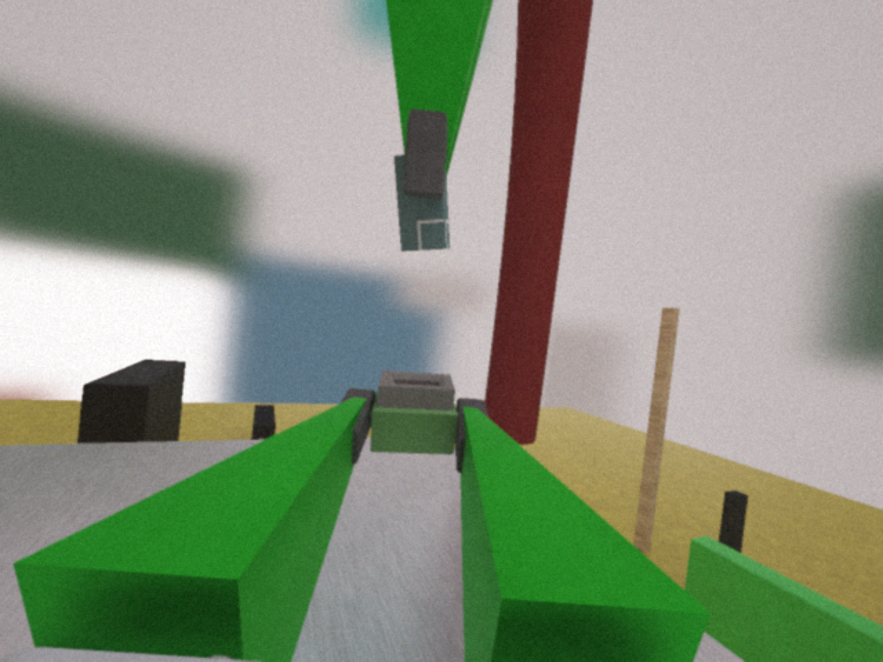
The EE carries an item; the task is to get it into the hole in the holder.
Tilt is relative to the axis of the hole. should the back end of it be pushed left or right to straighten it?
right
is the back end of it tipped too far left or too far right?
left
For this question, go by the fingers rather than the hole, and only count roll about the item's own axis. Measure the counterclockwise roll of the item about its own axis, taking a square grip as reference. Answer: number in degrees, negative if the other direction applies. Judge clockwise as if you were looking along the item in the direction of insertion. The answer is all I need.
-14
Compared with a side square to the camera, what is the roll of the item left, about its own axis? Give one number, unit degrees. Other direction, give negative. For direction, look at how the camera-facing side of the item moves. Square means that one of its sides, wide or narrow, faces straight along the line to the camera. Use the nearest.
16
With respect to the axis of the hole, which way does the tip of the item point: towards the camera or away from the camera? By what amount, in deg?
0°
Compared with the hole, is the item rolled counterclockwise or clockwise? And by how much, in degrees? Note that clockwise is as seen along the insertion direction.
19° clockwise
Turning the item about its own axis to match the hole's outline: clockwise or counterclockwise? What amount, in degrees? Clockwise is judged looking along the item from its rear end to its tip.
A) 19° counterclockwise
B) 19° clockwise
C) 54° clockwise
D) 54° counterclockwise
A
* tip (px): [425, 250]
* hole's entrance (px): [416, 379]
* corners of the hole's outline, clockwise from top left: [394, 375], [439, 377], [440, 384], [393, 382]
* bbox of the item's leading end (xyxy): [401, 248, 450, 251]
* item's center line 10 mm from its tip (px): [424, 220]
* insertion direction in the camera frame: [-0.09, 0.98, 0.20]
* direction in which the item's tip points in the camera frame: [0.05, 0.98, 0.21]
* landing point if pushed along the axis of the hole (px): [416, 375]
